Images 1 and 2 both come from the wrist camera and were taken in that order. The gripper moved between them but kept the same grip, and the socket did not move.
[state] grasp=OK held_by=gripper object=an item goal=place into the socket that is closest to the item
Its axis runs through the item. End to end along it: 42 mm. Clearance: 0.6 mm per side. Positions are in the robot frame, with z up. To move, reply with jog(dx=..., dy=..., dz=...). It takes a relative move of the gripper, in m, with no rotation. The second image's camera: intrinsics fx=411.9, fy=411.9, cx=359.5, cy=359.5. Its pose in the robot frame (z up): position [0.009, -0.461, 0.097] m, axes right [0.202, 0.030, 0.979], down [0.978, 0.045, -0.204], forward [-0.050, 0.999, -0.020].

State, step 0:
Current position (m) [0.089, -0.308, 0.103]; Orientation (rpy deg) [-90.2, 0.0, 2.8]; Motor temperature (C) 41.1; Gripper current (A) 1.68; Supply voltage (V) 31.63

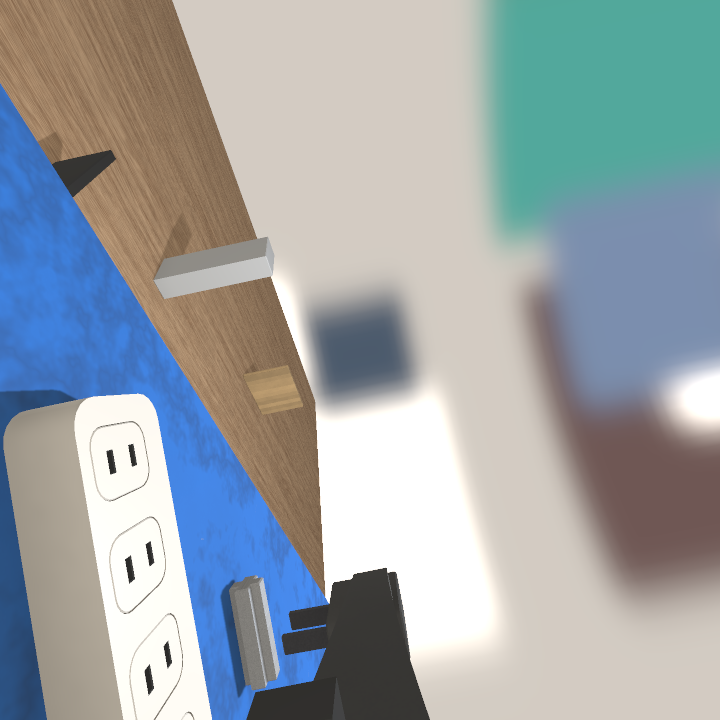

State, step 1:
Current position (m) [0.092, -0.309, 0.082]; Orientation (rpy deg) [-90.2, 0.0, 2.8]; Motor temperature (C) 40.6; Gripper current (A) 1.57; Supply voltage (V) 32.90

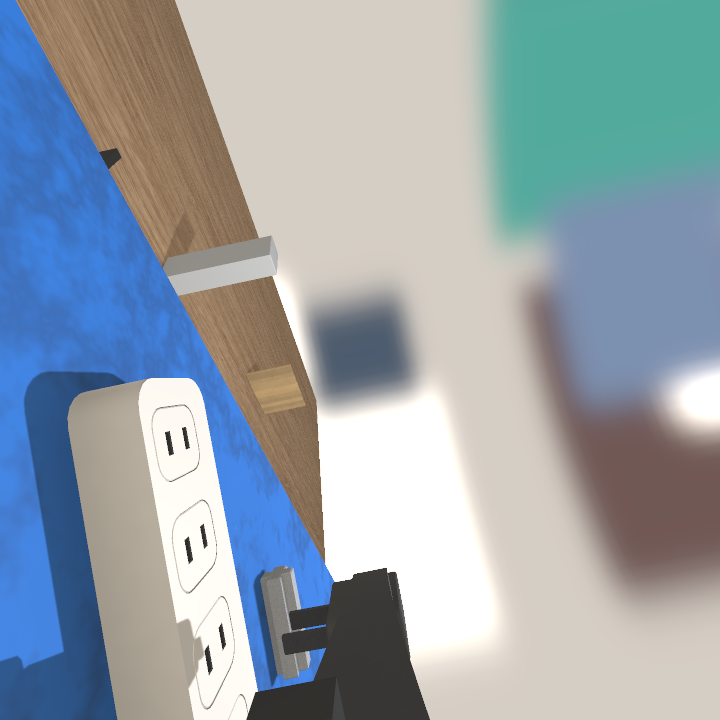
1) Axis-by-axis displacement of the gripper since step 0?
[0.003, -0.001, -0.021]
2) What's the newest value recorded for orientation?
[-90.2, 0.0, 2.8]
